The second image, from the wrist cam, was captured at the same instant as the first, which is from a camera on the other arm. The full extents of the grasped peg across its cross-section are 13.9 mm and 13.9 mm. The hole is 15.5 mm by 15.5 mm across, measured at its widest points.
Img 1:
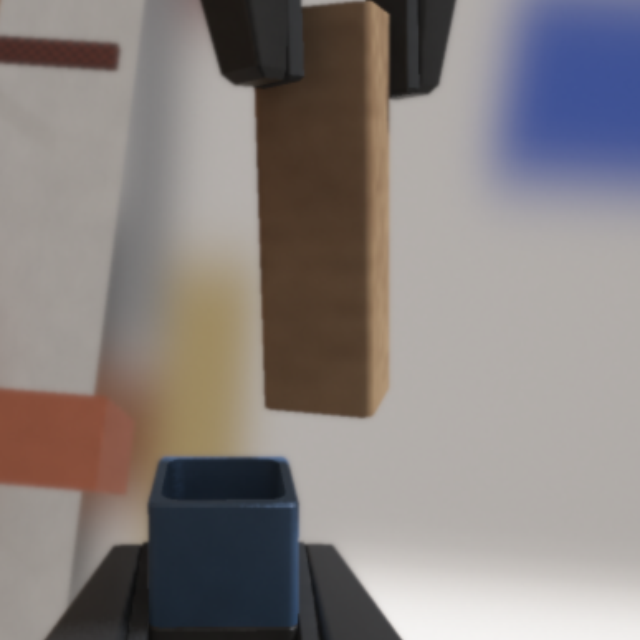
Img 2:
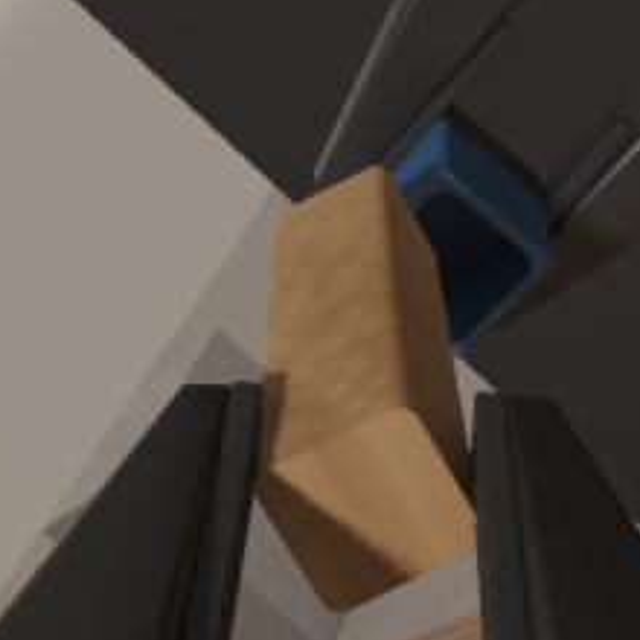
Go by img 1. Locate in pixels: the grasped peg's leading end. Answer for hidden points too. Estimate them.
(328, 396)
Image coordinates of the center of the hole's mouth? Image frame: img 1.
(223, 477)
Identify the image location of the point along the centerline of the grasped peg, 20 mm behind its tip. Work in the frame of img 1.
(326, 243)
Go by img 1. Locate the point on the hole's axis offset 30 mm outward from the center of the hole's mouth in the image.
(223, 249)
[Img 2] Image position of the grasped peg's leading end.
(355, 241)
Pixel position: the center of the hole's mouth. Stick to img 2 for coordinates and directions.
(448, 268)
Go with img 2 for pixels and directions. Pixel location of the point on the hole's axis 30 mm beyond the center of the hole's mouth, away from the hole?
(448, 418)
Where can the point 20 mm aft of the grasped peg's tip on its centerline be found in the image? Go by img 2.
(360, 332)
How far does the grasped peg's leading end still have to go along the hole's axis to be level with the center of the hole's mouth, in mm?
11.0 mm
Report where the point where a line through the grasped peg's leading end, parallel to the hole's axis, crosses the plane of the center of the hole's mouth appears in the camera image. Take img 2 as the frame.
(361, 197)
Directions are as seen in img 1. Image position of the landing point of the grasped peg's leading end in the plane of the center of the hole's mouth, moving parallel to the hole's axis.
(327, 477)
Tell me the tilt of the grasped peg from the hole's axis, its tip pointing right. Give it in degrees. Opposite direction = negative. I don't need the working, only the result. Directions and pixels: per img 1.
2
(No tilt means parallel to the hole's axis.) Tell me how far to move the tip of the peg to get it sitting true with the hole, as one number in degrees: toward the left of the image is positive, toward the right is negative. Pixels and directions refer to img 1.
2°
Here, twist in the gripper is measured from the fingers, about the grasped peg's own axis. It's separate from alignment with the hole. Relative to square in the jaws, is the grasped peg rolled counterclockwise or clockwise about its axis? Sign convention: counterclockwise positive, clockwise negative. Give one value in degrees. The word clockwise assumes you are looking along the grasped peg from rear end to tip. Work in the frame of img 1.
30
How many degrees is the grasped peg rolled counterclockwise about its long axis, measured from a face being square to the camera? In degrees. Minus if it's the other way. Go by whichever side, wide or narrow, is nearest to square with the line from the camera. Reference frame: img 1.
-14
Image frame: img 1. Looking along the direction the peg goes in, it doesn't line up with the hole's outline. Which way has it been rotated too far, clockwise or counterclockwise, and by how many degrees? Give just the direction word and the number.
clockwise 22
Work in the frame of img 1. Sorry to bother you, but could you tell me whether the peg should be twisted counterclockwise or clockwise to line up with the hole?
Counterclockwise
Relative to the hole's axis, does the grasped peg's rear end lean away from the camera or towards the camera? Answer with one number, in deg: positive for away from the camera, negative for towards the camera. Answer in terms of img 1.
-5
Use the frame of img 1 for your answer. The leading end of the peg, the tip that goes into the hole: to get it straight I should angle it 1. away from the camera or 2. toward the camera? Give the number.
2
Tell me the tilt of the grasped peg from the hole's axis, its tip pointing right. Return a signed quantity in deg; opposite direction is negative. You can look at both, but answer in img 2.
-5
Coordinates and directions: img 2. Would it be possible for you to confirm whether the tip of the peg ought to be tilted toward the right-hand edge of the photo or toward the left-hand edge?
It ought to be tilted toward the right-hand edge.
